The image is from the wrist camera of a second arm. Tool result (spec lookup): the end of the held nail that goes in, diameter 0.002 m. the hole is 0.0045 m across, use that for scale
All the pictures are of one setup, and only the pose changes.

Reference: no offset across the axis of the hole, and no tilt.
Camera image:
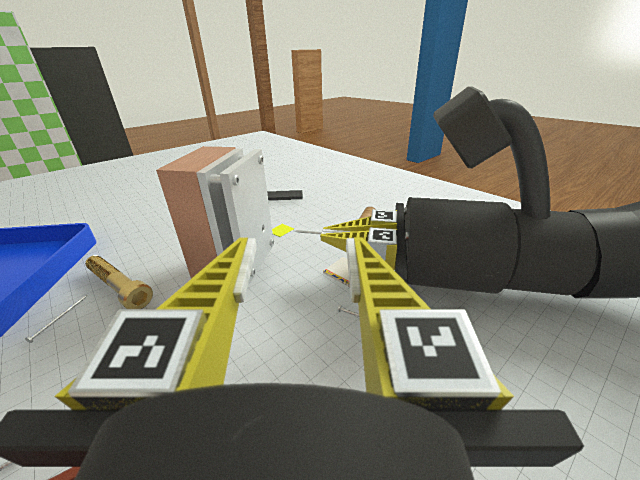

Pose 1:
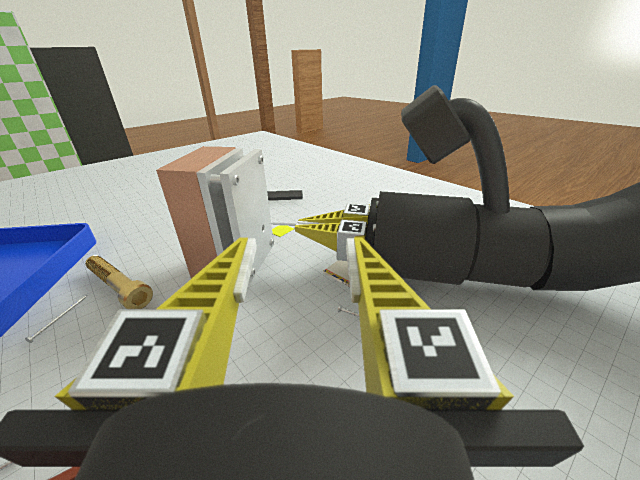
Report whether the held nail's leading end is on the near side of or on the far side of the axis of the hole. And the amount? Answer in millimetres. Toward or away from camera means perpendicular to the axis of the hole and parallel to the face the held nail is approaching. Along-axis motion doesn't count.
4.1 mm to the far side

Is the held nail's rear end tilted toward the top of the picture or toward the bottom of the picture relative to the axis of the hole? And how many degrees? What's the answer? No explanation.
1° up

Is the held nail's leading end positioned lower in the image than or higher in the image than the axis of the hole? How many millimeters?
4.0 mm higher

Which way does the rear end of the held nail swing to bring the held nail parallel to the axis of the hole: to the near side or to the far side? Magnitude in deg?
1° to the far side

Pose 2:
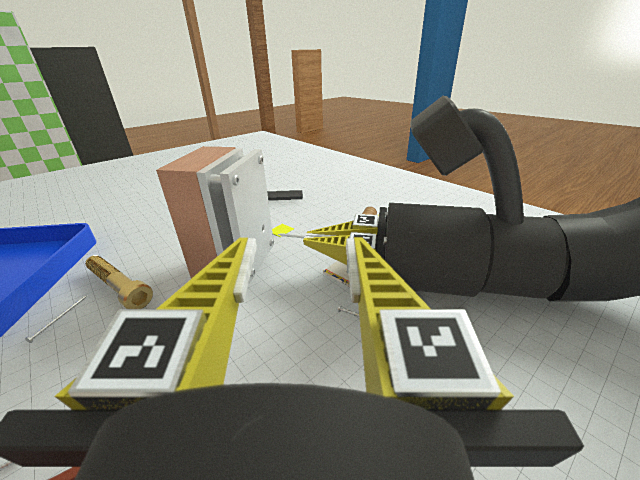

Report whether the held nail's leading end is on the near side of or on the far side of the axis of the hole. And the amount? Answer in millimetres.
2.6 mm to the far side

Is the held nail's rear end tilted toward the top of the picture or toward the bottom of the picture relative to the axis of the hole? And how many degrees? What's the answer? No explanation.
1° down

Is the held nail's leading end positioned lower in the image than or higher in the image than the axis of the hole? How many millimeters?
3.4 mm lower

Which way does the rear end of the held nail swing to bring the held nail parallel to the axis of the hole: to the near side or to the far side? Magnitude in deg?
0°
